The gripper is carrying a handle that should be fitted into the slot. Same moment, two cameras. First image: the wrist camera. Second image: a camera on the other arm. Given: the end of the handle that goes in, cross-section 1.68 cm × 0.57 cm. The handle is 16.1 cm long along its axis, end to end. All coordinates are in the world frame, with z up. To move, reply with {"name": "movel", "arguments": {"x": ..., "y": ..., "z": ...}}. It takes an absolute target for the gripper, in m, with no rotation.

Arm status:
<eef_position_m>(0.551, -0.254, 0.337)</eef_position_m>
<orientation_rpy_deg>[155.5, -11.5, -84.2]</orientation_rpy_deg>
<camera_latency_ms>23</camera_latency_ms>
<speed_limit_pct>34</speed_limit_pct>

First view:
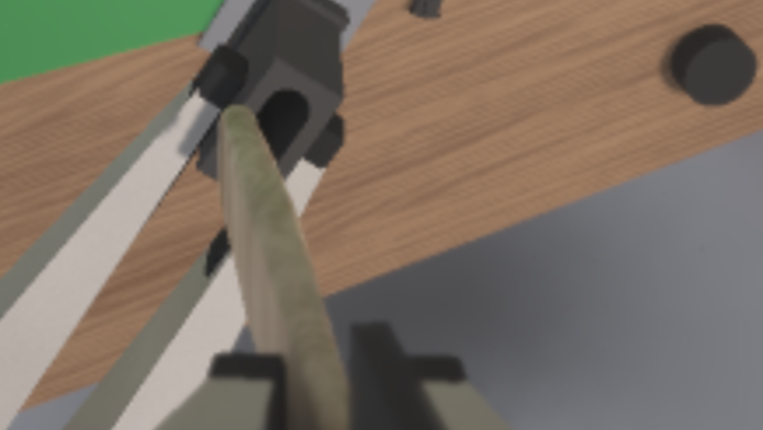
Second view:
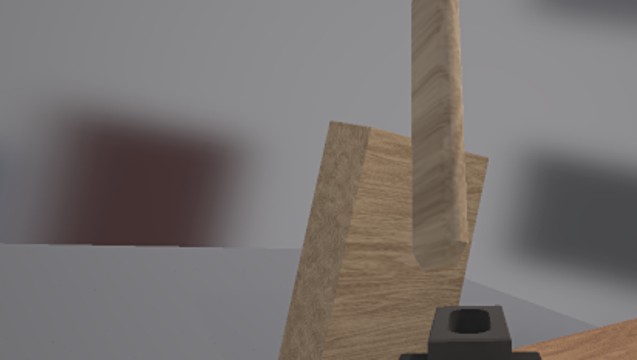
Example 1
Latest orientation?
[155.5, -11.5, -84.2]
